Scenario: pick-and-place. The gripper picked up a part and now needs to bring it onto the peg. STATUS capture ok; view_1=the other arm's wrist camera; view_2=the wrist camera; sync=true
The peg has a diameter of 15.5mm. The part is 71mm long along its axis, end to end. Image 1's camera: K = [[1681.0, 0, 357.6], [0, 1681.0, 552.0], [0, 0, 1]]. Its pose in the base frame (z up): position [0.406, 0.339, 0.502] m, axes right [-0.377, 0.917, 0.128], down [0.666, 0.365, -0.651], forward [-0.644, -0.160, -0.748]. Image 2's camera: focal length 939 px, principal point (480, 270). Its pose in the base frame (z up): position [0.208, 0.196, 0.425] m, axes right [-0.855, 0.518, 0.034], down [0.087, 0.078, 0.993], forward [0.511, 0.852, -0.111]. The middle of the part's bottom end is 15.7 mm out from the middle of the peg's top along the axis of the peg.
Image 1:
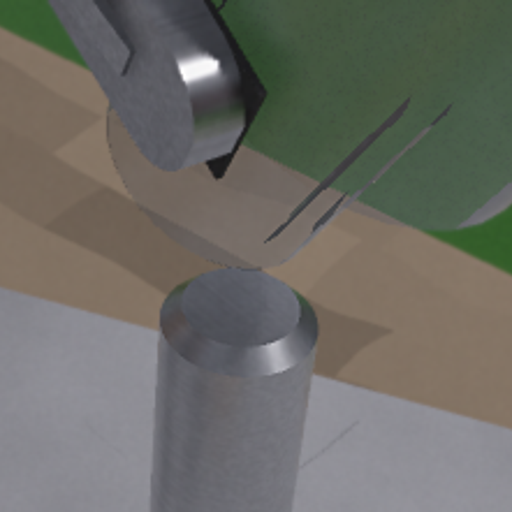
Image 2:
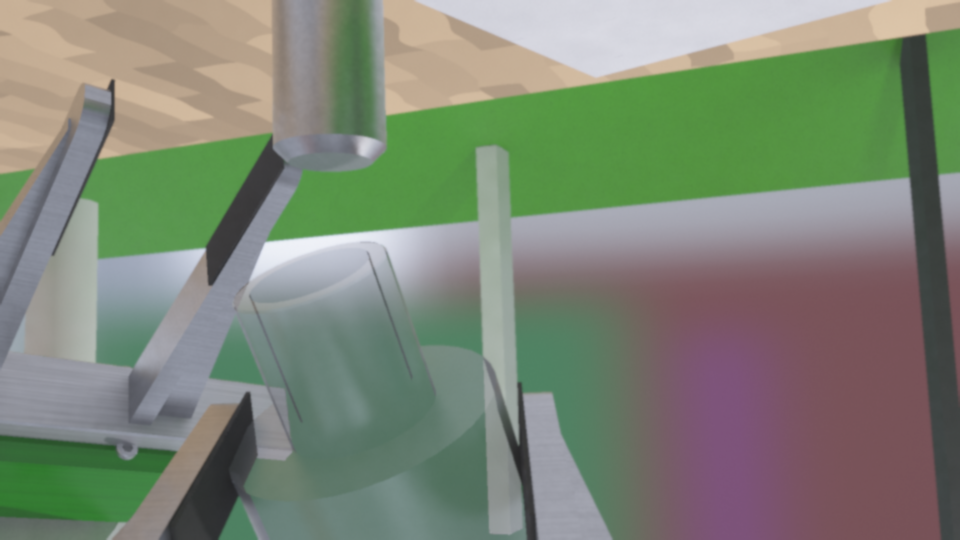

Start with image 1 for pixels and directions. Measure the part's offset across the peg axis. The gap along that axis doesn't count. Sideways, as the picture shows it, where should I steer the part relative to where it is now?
Further right
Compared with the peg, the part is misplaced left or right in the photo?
Left
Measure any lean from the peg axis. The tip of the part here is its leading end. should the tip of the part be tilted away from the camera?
no
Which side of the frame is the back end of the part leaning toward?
Right
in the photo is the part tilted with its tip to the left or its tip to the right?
left
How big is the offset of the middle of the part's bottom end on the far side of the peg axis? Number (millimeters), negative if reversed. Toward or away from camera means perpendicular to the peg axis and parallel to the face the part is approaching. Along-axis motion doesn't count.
0.5
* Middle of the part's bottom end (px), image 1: (213, 164)
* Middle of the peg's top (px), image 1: (241, 306)
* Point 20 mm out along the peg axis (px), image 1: (258, 132)
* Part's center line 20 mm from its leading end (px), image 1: (338, 30)
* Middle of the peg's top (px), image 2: (330, 162)
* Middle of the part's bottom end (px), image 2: (309, 274)
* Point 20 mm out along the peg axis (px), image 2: (333, 307)
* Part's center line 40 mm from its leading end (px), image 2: (402, 517)
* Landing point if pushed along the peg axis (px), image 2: (307, 158)
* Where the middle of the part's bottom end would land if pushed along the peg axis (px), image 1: (203, 298)
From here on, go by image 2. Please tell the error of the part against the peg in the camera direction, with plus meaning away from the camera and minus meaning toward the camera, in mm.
-2.2 mm
